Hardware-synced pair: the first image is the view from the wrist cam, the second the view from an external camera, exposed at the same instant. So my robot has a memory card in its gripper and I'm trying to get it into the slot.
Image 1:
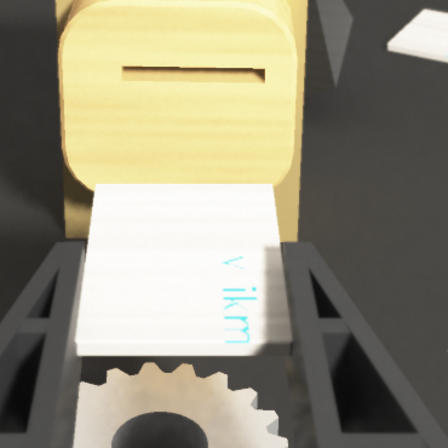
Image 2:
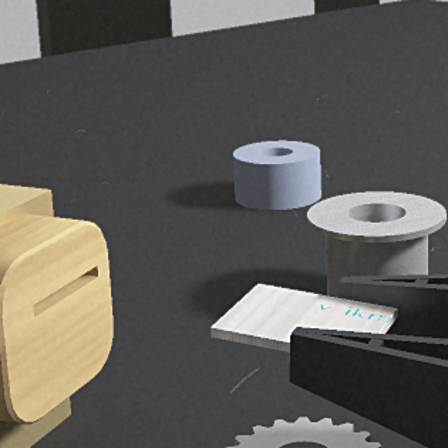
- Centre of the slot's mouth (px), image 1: (193, 74)
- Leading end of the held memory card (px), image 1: (184, 189)
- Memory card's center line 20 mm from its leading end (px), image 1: (184, 281)
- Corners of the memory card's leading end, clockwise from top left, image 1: (96, 183), (272, 183), (271, 196), (96, 196)
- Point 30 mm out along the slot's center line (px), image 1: (186, 156)
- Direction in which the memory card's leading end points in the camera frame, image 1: [0.00, -0.41, 0.91]
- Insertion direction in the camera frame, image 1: [0.04, -0.36, 0.93]
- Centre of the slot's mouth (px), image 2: (67, 290)
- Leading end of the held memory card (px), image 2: (234, 309)
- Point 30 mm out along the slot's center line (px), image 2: (185, 307)
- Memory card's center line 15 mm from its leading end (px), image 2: (301, 321)
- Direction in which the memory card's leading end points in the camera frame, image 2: [-0.94, -0.12, 0.31]
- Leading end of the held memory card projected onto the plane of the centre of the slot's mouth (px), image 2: (66, 285)
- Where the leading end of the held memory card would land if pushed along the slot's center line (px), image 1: (193, 68)

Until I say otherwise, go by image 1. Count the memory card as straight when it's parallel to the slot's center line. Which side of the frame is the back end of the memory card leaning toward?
Right

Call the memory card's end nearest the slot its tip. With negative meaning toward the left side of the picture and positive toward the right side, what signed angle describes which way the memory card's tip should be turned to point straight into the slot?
+2.4°

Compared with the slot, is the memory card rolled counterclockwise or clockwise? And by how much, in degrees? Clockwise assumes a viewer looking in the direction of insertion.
0.0°

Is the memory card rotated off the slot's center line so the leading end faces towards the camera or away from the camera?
Towards

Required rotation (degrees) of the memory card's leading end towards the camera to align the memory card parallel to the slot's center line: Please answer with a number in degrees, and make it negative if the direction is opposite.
-3.4

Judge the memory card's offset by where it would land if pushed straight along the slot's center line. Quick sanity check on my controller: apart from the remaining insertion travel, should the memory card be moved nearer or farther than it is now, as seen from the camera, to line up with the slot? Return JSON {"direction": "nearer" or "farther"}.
{"direction": "farther"}

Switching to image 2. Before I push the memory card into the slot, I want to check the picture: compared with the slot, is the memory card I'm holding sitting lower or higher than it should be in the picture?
higher

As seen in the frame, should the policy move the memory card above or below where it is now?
Below
